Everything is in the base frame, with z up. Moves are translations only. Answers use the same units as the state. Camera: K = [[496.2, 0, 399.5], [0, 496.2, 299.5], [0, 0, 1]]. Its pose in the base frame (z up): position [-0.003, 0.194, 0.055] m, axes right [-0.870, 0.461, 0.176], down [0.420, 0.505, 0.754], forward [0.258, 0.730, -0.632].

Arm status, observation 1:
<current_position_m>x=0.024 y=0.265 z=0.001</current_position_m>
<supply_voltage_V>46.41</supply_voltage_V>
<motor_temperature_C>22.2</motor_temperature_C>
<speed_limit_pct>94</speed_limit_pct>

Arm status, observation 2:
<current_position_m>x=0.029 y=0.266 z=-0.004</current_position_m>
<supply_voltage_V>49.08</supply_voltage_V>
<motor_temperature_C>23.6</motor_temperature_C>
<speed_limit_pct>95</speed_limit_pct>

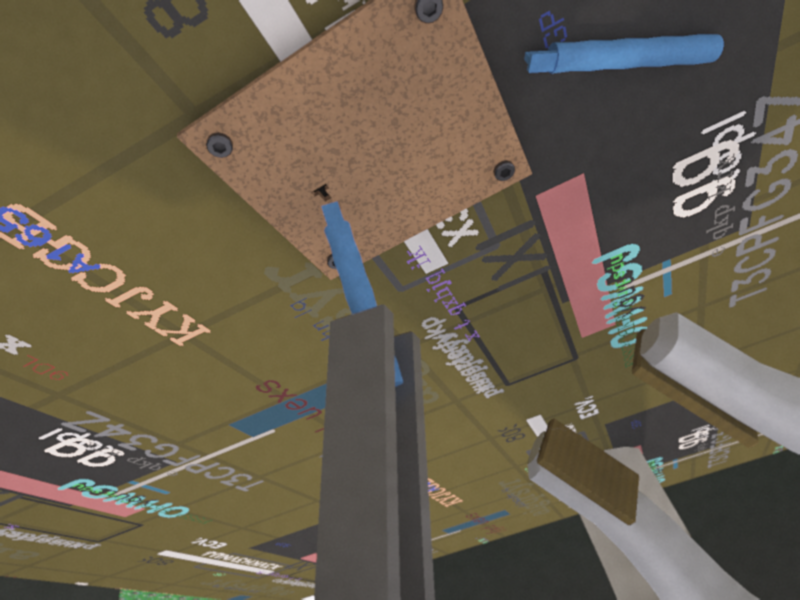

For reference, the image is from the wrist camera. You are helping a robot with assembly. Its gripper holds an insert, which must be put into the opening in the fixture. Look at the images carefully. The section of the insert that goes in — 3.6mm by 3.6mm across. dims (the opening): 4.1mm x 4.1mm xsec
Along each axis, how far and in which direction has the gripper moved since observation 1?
x=0.005 y=0.001 z=-0.005
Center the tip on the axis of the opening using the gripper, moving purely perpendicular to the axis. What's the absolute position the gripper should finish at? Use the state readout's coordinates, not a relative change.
x=0.030 y=0.266 z=-0.004
